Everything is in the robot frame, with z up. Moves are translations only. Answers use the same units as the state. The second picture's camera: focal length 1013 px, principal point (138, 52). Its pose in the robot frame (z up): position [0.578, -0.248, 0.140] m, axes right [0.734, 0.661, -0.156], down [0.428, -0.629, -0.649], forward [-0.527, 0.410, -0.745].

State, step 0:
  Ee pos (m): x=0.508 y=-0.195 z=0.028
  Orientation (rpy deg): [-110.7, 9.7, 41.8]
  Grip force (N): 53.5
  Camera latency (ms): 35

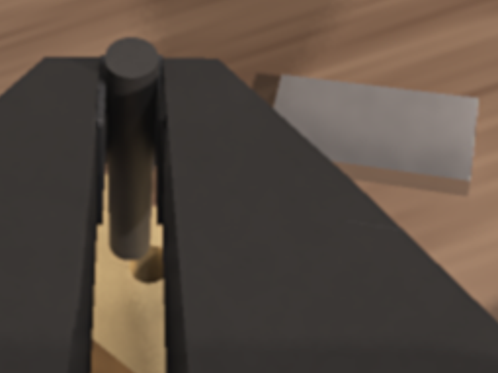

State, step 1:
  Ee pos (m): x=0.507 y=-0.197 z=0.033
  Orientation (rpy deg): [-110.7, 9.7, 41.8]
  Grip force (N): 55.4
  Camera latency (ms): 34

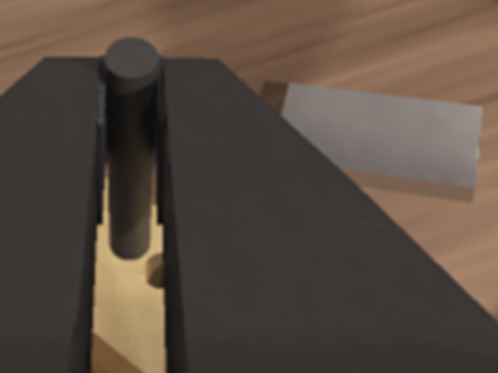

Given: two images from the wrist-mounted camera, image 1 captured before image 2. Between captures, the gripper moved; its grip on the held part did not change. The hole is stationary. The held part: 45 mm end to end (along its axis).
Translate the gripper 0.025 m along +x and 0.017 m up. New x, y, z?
x=0.532 y=-0.197 z=0.050

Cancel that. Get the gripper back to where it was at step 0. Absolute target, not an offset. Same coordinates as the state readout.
x=0.508 y=-0.195 z=0.028
